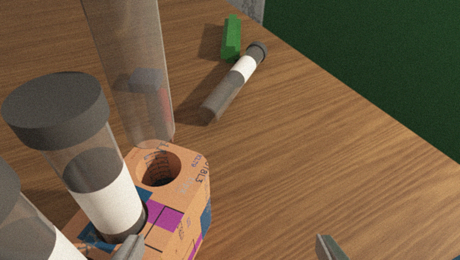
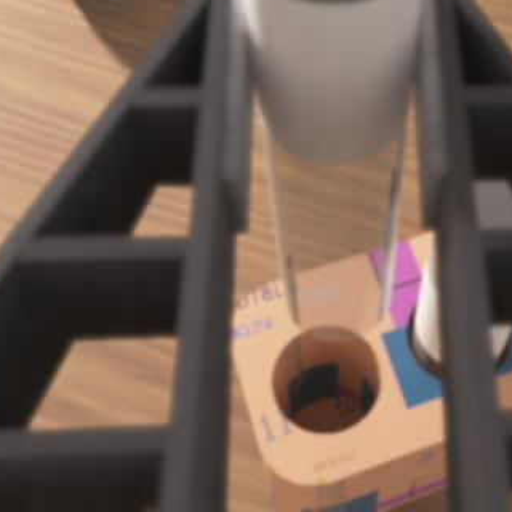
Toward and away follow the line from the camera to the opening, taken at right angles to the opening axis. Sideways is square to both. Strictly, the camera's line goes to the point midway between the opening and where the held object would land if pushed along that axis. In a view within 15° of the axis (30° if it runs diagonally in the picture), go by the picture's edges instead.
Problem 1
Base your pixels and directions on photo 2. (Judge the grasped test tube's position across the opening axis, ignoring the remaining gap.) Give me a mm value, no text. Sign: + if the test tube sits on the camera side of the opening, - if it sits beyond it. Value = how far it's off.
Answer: -6
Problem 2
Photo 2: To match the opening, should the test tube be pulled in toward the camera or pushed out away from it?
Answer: Pulled in
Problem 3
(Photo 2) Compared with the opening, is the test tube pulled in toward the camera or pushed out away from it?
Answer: Pushed out
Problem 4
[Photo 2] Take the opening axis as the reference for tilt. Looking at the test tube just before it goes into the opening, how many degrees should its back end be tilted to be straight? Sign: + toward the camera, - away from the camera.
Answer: +2.0°
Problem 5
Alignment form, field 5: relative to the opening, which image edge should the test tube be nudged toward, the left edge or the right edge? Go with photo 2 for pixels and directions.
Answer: Left edge
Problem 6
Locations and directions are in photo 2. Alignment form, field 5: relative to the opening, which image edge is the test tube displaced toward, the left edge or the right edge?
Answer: Right edge
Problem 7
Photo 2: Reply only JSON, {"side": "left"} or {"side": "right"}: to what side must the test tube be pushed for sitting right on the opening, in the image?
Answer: {"side": "left"}
